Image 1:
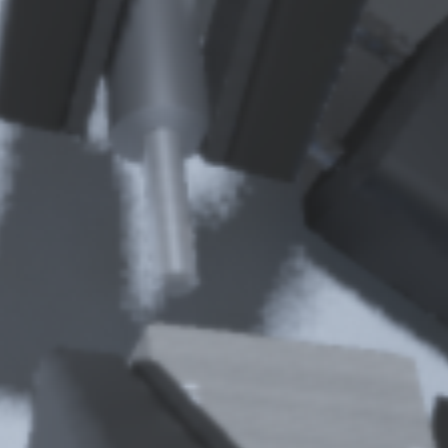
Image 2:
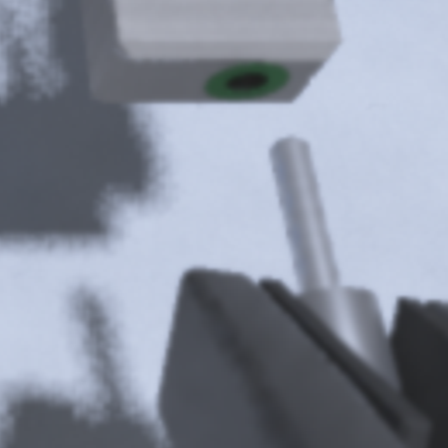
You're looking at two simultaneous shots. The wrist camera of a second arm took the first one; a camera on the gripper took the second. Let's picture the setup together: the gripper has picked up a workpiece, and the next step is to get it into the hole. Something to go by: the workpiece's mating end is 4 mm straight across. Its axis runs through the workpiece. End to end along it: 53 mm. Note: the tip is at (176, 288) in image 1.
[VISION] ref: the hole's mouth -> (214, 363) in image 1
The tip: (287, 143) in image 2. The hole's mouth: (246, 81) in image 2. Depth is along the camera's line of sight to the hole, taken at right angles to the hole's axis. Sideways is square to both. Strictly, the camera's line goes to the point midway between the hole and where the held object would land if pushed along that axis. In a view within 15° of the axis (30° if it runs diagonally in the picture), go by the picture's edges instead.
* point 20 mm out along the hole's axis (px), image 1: (191, 193)
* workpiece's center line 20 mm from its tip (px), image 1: (158, 120)
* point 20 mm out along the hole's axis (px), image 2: (276, 260)
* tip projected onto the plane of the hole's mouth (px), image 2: (276, 79)
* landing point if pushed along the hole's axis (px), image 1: (184, 355)
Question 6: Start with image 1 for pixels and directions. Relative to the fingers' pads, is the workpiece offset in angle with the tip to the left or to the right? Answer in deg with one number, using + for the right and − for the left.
+9
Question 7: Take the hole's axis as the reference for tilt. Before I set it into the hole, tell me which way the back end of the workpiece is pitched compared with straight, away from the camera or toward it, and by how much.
Toward the camera by 4°
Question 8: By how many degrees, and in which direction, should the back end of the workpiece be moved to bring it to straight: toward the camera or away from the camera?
4°, away from the camera
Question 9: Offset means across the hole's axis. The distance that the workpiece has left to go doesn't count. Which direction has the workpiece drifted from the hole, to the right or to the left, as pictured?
It has drifted to the left.
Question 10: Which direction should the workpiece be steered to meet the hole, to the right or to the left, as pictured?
It should be steered to the right.
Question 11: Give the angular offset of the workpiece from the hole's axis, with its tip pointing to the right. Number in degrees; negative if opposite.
-1
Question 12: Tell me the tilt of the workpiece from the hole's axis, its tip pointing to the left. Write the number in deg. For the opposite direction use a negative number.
+1
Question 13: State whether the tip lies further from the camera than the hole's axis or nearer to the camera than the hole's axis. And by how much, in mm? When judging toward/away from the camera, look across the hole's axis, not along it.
1.7 mm nearer
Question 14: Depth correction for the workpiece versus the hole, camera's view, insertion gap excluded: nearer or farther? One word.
farther
